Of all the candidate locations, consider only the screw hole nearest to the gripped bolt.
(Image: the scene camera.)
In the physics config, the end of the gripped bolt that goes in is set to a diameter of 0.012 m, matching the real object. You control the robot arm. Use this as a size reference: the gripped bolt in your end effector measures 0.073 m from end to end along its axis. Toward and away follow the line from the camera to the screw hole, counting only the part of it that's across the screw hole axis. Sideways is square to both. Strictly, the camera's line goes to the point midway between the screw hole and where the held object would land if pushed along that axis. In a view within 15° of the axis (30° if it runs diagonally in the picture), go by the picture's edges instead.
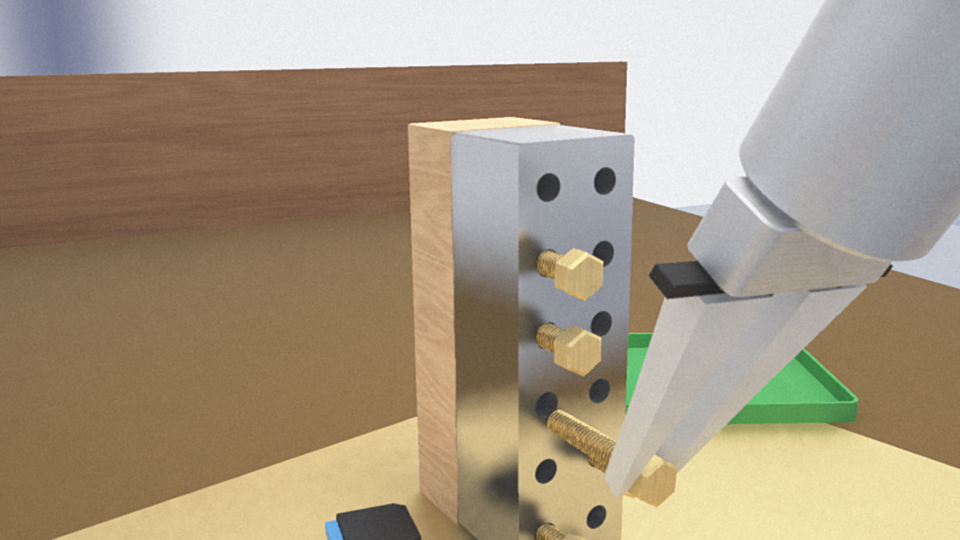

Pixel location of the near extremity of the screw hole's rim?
[537, 399]

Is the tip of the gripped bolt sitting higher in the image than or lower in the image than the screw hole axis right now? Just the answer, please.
Lower

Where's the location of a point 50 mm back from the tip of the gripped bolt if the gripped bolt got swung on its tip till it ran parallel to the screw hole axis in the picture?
[624, 462]

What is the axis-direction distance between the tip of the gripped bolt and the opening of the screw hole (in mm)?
1.4 mm

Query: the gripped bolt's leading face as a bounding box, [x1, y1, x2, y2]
[547, 409, 566, 432]

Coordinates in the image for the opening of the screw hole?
[546, 404]

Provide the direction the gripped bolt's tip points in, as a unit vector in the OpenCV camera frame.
[-0.51, -0.21, 0.83]

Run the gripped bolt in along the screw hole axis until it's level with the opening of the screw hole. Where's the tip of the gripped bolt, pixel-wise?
[555, 420]

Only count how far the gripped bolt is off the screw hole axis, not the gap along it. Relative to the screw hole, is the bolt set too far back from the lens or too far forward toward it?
Too far back from the lens, 9.5 mm.

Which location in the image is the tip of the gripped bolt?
[556, 421]

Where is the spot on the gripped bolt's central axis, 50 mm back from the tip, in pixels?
[624, 462]
